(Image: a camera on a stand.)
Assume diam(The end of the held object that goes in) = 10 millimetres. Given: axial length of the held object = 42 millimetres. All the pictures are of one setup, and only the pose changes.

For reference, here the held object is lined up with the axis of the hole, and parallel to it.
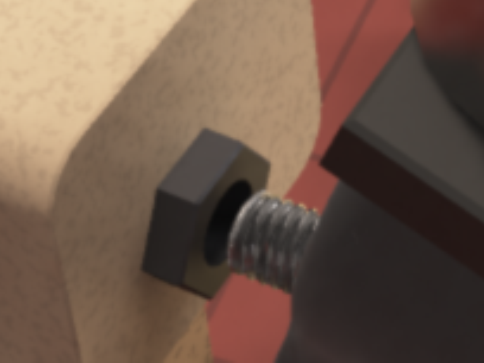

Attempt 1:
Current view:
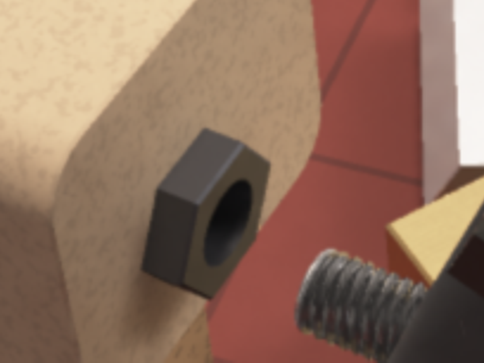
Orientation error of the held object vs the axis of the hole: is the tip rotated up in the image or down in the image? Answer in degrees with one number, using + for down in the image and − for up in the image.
0
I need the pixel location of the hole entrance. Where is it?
[228, 223]
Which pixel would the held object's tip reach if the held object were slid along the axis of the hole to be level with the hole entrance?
[216, 249]
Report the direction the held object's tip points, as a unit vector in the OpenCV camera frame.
[-0.90, -0.28, 0.35]
